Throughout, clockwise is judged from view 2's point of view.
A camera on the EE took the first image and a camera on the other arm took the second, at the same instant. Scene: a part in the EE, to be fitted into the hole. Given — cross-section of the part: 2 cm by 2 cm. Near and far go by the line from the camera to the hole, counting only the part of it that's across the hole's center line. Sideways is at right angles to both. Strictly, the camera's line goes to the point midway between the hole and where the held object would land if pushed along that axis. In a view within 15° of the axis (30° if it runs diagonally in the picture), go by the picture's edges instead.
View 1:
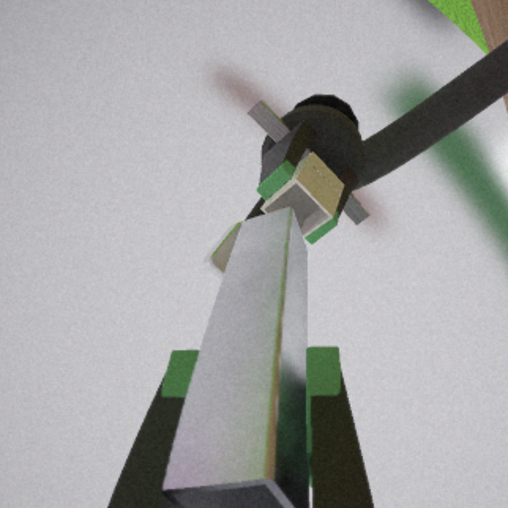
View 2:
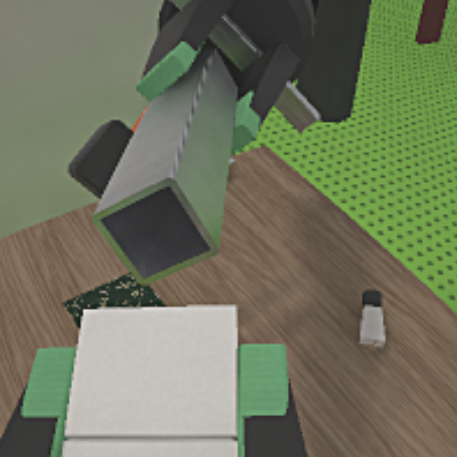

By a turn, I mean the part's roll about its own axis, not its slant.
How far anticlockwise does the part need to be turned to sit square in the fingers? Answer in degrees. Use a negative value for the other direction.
15
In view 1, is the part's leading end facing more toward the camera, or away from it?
Away
